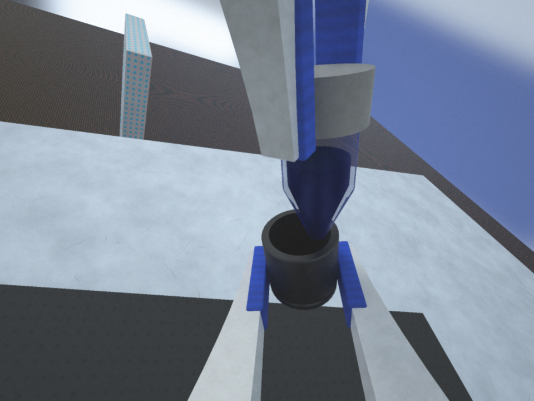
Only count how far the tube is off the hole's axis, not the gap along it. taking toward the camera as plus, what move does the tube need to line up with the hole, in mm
-3.1 mm
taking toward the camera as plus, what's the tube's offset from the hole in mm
+3.1 mm
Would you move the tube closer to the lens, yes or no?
No
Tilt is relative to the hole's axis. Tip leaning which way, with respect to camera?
Toward the camera.
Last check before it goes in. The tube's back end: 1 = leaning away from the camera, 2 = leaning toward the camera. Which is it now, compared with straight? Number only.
1
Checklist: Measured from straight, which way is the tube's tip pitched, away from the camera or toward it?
The tip is pitched 5° toward the camera.
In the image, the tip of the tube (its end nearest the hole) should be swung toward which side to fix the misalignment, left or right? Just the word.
right
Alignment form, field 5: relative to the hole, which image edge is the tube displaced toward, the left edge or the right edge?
Right edge
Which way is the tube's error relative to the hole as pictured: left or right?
Right
